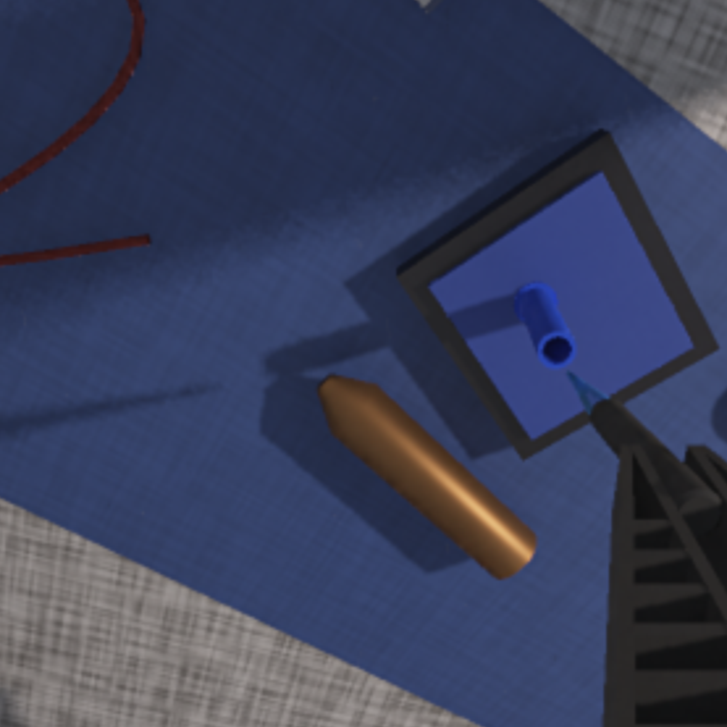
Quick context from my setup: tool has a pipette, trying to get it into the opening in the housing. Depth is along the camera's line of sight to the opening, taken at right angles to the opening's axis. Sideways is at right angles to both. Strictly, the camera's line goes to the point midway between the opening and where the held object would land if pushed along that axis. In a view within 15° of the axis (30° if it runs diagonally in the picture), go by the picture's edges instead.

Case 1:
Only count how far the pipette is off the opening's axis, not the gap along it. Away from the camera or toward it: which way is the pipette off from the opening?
away
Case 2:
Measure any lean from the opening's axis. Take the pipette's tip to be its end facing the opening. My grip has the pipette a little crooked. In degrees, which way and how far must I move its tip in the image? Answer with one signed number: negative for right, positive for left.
-5°
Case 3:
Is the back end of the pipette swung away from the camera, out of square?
No
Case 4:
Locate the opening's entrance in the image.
(557, 350)
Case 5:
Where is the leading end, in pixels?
(568, 373)
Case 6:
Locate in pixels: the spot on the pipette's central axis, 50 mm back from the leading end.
(605, 413)
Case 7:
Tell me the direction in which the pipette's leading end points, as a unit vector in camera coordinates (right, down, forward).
[0.00, -0.33, 0.95]
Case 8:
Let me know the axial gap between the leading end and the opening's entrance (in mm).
17 mm
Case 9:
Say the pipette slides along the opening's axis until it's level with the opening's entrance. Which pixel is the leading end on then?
(559, 354)
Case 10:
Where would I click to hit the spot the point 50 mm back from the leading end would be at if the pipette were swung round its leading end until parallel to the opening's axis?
(601, 444)
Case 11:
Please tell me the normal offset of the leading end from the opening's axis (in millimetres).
2 mm
